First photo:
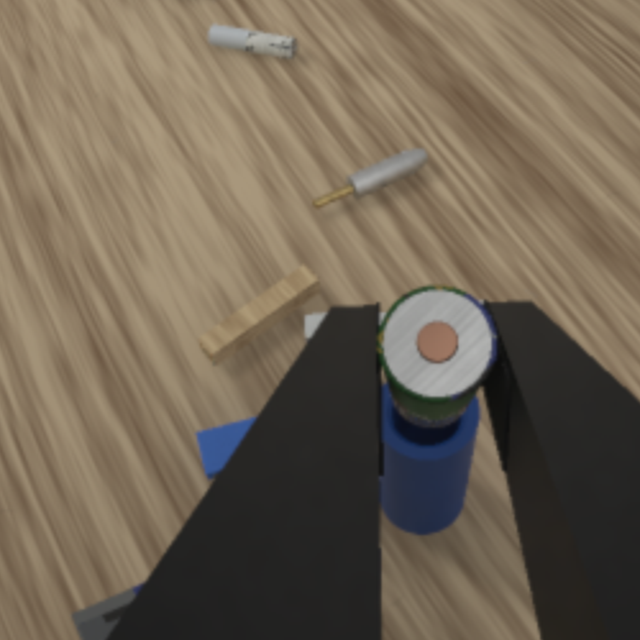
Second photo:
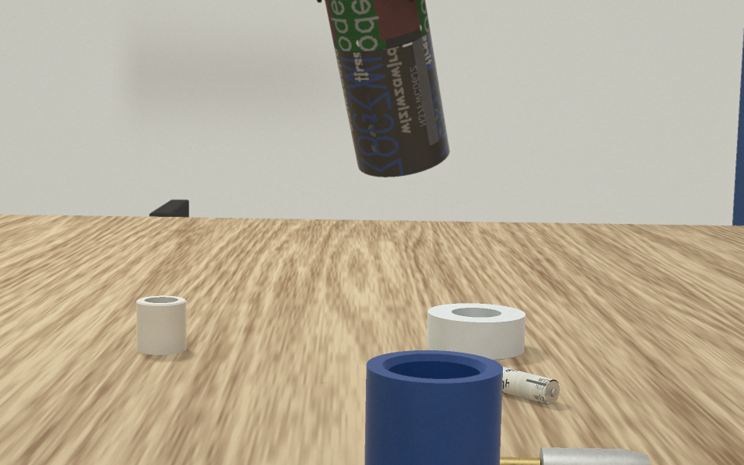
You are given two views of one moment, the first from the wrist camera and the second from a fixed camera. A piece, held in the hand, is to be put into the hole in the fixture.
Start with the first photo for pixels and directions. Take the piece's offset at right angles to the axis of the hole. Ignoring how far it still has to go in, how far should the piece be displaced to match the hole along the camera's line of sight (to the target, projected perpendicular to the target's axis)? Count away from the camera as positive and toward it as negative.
+14.7 mm
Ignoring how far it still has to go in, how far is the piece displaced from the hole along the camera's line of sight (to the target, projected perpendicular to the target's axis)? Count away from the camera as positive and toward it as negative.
-14.7 mm
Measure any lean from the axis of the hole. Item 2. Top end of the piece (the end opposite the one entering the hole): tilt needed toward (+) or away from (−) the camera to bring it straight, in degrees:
-21°
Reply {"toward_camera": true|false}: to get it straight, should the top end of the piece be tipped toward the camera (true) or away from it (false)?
{"toward_camera": false}
